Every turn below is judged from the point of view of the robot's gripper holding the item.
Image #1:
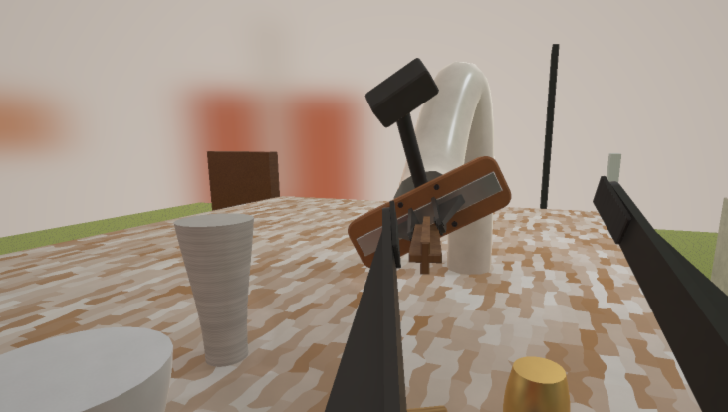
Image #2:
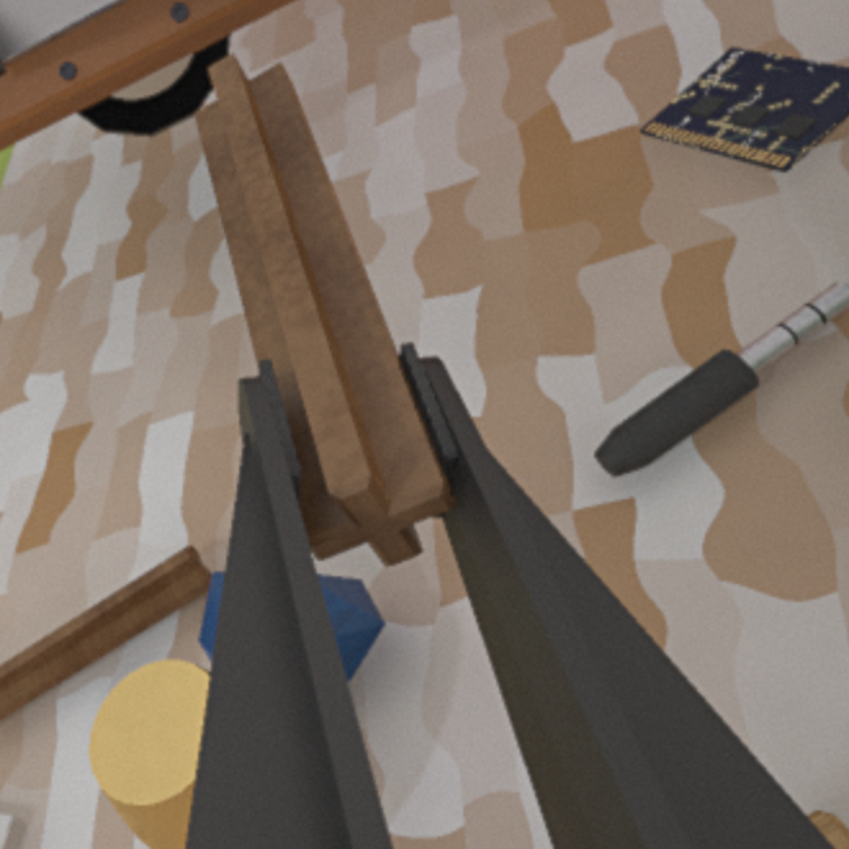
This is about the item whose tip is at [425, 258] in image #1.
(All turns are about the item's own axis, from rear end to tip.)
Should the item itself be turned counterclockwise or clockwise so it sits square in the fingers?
clockwise

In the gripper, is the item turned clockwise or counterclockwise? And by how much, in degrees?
27 degrees counterclockwise
